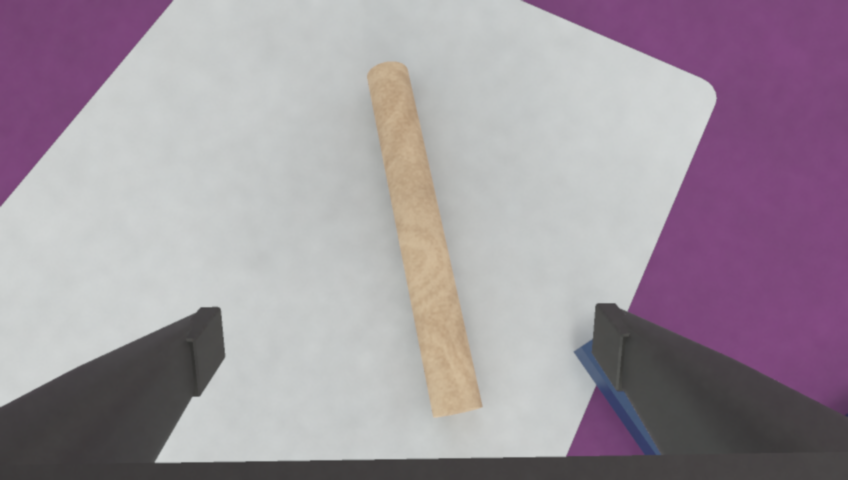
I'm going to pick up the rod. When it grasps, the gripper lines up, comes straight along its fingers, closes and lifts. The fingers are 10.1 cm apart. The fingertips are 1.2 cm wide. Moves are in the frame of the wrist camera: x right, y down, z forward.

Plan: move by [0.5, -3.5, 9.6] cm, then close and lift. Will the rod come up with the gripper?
No
